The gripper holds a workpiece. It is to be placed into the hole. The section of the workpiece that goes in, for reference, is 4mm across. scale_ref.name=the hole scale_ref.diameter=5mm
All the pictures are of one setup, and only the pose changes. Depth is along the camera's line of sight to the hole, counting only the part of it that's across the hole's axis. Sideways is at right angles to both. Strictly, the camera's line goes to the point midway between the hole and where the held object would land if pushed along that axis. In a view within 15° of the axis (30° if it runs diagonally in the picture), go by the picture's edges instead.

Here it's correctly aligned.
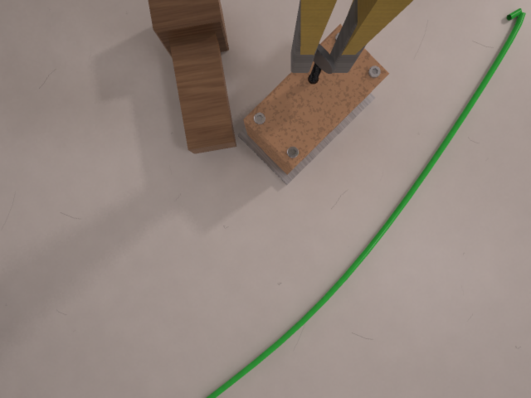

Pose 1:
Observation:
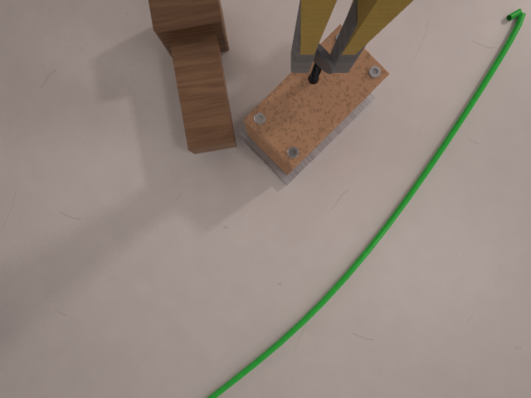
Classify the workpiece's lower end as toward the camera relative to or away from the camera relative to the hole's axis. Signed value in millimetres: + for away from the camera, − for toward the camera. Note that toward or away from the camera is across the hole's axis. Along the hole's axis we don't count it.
0

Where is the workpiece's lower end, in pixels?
[313, 78]

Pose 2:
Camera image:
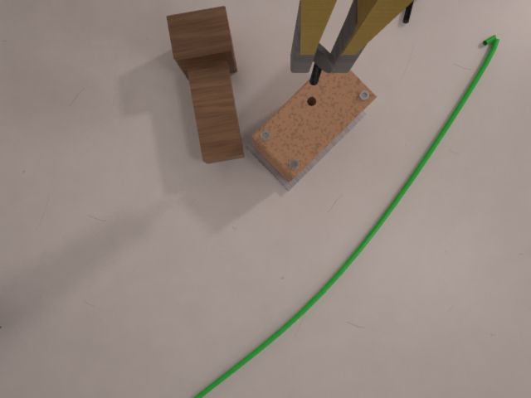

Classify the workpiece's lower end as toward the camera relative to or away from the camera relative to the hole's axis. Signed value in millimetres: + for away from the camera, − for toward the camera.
0

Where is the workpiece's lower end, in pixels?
[313, 81]

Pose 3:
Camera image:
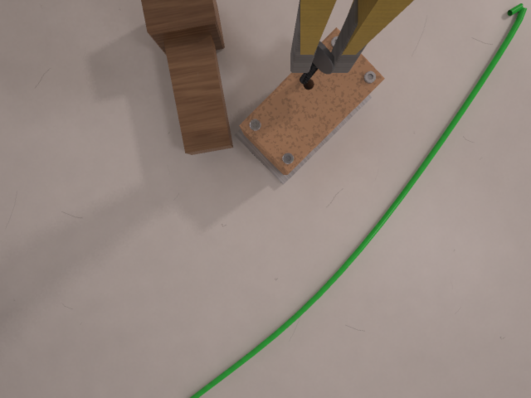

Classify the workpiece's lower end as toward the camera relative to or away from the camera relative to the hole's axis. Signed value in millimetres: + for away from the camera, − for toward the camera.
+1

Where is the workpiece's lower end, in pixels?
[303, 80]

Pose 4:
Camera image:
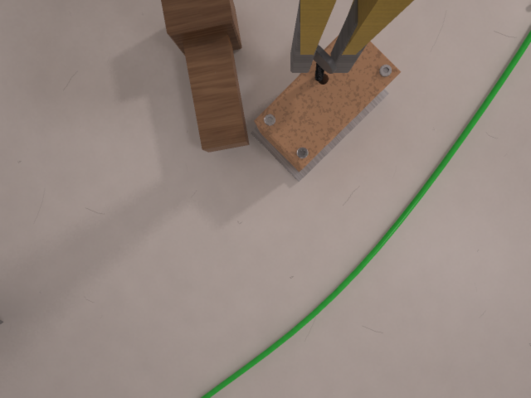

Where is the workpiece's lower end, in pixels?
[318, 77]

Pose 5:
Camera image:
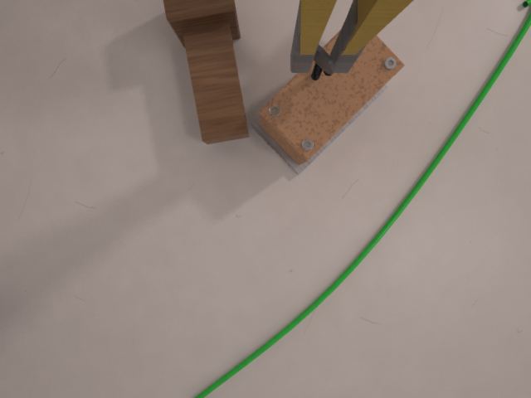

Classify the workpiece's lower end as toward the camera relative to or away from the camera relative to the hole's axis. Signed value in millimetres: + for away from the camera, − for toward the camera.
-5

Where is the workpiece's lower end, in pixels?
[315, 76]

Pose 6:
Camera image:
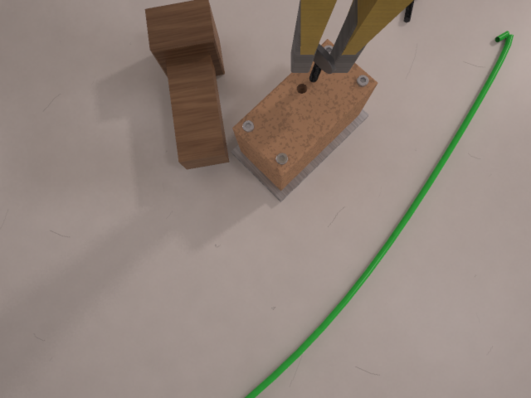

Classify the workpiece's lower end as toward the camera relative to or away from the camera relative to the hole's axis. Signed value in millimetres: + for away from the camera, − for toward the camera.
+5

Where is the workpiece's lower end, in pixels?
[313, 78]

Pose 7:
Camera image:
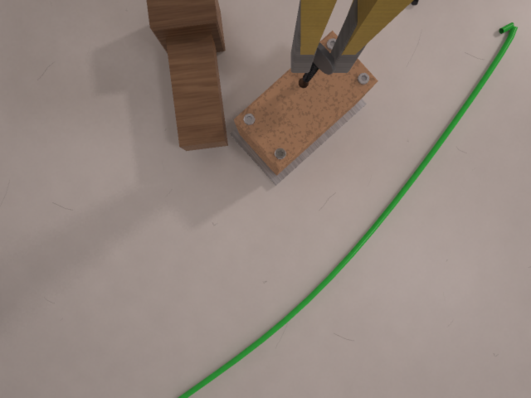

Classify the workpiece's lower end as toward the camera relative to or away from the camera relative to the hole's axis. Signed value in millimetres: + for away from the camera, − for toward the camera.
+1

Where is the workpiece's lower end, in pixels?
[306, 78]
